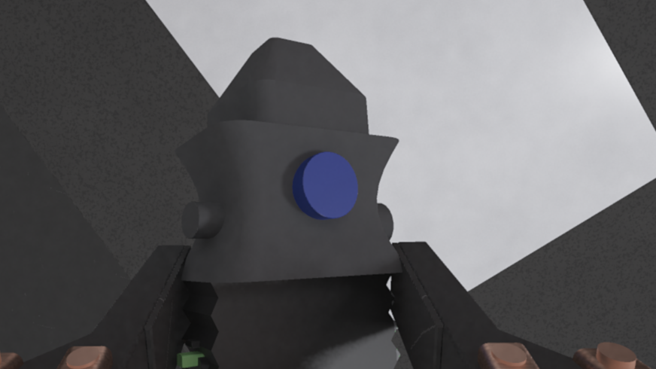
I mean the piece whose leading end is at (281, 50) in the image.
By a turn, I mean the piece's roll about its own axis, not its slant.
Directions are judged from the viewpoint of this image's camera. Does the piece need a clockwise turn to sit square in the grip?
no
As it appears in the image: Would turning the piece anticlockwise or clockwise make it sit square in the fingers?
anticlockwise
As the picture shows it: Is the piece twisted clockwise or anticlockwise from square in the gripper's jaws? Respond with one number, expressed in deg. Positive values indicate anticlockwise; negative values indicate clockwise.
-31
